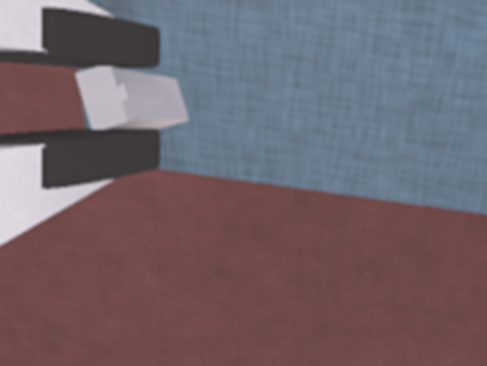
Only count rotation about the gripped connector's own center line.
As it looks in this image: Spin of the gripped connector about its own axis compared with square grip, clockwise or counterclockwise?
Counterclockwise
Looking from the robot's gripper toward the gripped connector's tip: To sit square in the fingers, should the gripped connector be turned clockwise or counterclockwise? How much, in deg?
Clockwise, 18°
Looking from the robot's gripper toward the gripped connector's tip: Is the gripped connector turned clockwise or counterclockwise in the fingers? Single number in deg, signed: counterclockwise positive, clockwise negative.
+18
